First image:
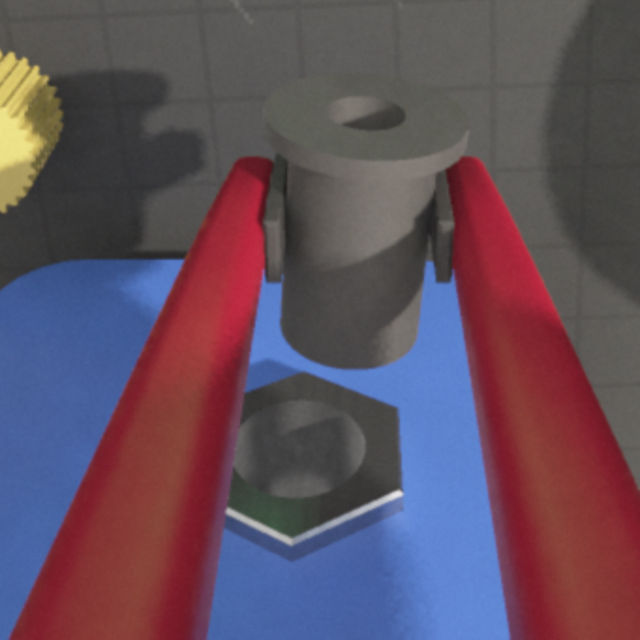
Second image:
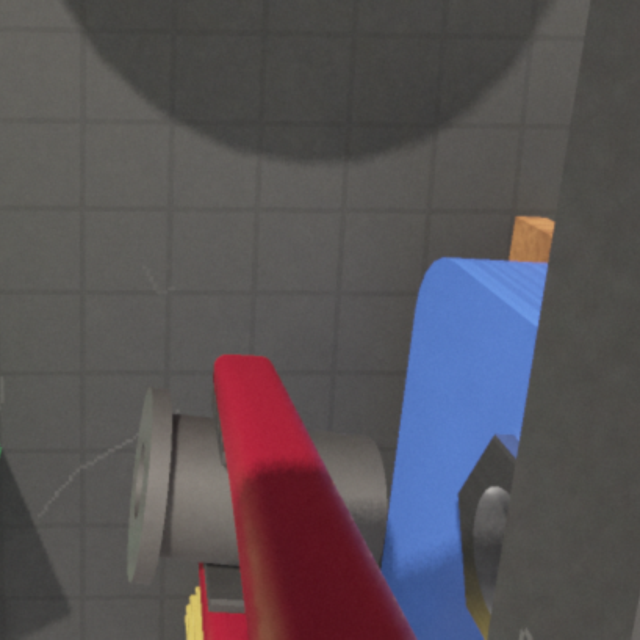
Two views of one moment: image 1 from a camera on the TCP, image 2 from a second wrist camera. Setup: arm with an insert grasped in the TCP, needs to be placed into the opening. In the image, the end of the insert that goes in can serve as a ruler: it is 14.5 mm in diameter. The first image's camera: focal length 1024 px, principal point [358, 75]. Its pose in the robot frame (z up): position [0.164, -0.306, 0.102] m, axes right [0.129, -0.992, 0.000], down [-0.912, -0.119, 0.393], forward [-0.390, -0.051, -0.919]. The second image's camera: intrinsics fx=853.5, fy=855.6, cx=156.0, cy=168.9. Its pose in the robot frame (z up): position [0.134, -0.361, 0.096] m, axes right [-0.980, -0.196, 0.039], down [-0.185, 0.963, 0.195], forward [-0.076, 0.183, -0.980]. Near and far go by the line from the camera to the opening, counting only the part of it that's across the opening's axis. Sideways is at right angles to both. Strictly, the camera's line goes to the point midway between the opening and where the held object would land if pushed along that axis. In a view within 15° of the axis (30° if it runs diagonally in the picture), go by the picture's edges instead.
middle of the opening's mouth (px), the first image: [298, 446]
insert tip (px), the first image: [349, 324]
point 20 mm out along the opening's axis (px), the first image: [294, 295]
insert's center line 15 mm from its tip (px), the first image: [359, 199]
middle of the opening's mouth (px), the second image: [502, 558]
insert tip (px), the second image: [363, 505]
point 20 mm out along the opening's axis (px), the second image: [323, 552]
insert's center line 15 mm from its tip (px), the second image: [227, 490]
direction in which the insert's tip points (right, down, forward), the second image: [0.99, 0.13, 0.06]
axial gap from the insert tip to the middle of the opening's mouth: 16.2 mm
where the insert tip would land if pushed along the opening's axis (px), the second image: [508, 511]
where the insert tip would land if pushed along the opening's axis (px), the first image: [349, 445]
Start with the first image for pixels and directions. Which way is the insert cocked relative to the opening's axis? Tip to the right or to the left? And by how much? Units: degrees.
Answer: left, 4°
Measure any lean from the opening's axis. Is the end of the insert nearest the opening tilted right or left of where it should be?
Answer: left
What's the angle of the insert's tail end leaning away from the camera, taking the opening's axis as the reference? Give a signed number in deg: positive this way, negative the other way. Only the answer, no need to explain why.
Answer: 0
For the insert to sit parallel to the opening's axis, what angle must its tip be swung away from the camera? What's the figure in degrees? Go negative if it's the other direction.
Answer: 0
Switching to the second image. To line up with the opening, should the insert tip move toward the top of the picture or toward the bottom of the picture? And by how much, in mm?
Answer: down, 4.8 mm
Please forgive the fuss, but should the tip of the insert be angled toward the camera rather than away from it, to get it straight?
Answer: Yes
